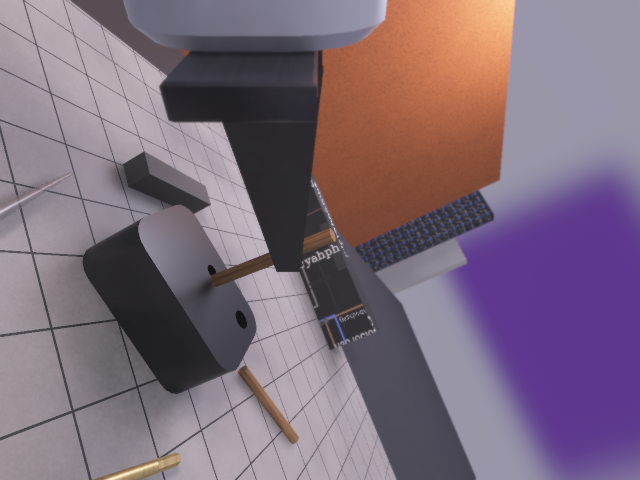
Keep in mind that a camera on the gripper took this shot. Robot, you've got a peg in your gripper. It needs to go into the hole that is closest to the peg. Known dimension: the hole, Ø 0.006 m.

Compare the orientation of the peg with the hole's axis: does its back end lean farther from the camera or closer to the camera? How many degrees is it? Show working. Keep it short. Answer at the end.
If it were straight, the peg would be seen about 61° from end-on
It's seen about 55° from end-on
Its back end leans 61 - 55 = 6° closer to the camera, so its tip points farther from the camera
Answer: 6° closer

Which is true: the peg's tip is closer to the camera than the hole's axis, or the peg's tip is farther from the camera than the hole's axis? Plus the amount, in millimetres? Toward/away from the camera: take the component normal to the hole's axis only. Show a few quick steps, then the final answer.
Tip at [214, 280], hole at [212, 271]
Gap along the axis ≈ 1.7 mm
Pushed straight in, it lands at [211, 282]
Its miss has a component of 5.9 px closer to the camera
Scale that way ≈ 1.22 px/mm
Offset = 5.9 / 1.22 = 4.8 mm
Answer: 4.8 mm closer

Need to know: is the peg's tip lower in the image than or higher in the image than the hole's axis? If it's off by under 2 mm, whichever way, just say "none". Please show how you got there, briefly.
Tip at [214, 280], hole at [212, 271]
Gap along the axis ≈ 1.7 mm
Pushed straight in, it lands at [211, 282]
Its miss has a component of 9.5 px down in the image
Scale that way ≈ 2.43 px/mm
Offset = 9.5 / 2.43 = 3.9 mm
Answer: Lower
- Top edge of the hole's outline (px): [209, 264]
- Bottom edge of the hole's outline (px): [215, 277]
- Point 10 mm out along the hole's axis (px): [232, 261]
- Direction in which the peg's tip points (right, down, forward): [-0.89, 0.34, 0.31]
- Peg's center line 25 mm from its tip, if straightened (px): [267, 255]
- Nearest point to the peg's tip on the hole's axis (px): [215, 269]
